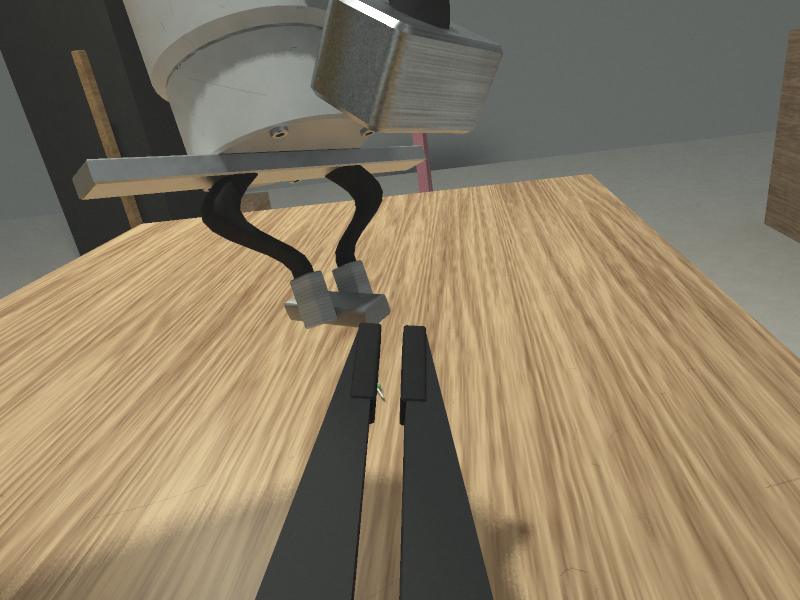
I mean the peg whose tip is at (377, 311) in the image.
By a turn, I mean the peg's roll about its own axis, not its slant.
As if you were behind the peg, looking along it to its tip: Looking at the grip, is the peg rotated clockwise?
Yes

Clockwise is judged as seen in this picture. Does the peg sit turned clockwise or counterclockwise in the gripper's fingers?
Counterclockwise

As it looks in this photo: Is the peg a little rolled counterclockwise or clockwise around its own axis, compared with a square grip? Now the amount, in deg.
Counterclockwise, 17.3°

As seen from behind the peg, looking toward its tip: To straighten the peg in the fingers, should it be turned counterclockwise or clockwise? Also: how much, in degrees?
Counterclockwise, 17.3°

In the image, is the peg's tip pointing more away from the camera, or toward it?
Toward
